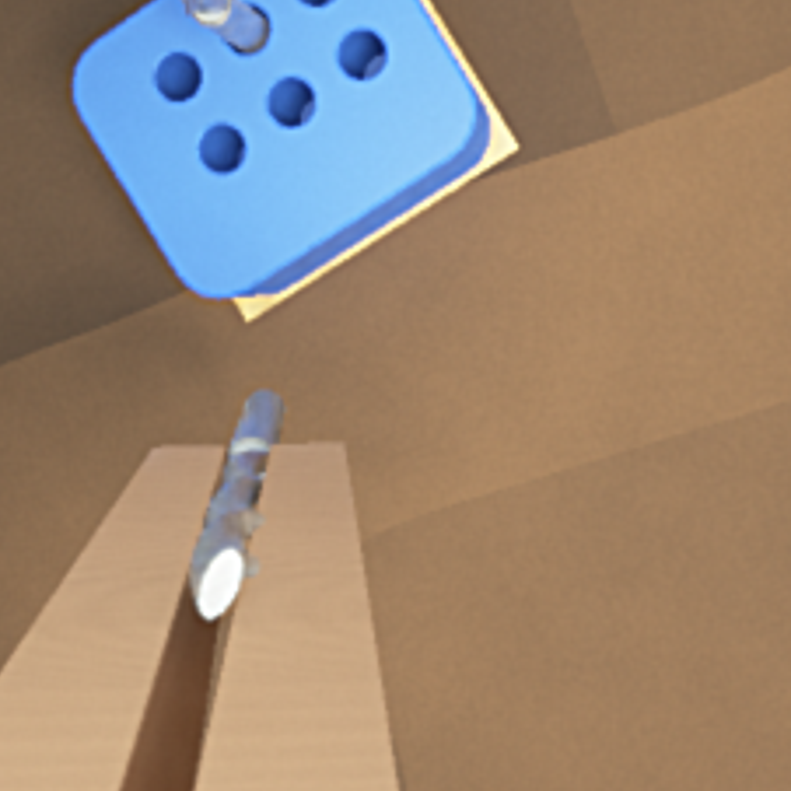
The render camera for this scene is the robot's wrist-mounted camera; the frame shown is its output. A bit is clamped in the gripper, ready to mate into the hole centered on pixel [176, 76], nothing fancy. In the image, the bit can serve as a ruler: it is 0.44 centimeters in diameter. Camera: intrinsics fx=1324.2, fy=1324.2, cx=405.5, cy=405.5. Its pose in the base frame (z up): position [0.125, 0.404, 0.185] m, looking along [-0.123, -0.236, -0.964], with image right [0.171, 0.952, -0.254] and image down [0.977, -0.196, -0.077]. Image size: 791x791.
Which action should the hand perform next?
Swing the bit's rear end 13° further from the camera, pivoting on its leading end. Move the bit 36.0 mm toward the top of the picture and 15.5 mm further from the camera. Then guide it straight in.
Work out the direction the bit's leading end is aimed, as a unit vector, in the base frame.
[-0.28, -0.27, -0.92]
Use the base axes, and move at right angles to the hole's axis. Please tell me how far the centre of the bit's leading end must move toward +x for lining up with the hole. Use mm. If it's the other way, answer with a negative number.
-38.3
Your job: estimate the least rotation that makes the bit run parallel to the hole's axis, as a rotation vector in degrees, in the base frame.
[11, -6, -2]
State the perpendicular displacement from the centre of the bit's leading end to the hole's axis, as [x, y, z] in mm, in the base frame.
[-38.3, -3.3, 7.5]
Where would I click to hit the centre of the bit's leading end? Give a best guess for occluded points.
(264,408)
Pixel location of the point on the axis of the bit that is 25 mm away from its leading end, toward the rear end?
(254,450)
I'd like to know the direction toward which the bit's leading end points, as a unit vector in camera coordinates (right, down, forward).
[-0.07, -0.15, 0.99]
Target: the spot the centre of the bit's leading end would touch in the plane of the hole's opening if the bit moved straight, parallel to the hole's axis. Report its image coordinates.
(280,403)
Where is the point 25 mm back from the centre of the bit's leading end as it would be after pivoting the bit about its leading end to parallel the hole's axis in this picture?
(194,434)
